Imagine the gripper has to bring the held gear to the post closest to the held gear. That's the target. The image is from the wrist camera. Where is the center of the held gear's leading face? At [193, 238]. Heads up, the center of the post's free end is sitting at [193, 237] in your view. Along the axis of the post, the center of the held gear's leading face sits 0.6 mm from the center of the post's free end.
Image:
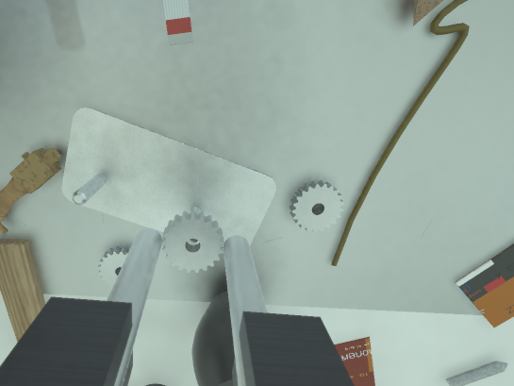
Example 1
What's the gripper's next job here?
It's lined up and straight, so slide it straight on.
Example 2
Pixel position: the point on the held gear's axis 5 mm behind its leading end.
[193, 242]
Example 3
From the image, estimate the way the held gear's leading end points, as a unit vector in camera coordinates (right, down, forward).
[0.00, -0.44, 0.90]
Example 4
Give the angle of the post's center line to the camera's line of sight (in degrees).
24.9
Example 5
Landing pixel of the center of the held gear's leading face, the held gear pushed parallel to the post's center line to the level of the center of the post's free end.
[193, 238]
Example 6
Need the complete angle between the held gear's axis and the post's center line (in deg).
1.7
